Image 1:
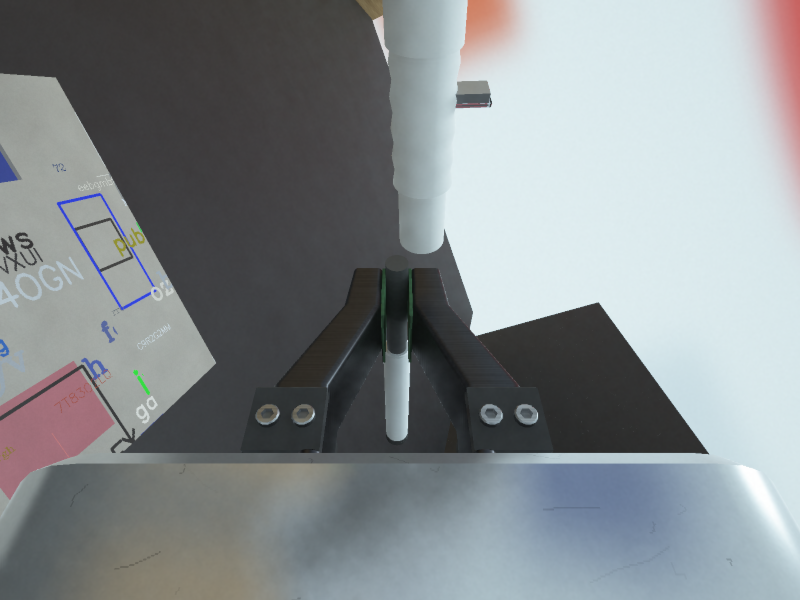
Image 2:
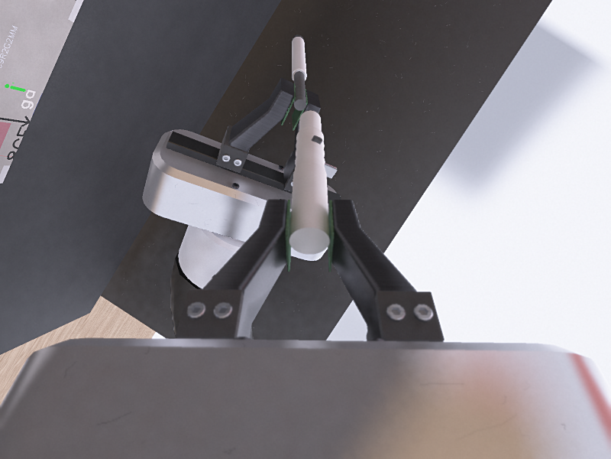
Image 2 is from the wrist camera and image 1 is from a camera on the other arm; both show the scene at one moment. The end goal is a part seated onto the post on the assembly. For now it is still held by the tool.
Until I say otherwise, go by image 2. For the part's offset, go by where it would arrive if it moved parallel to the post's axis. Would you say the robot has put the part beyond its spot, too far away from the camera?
Yes
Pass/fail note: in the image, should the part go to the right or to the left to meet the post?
To the left
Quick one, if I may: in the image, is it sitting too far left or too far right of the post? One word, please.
right
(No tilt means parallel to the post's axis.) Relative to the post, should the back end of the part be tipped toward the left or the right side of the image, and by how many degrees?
Toward the right side, 2 degrees
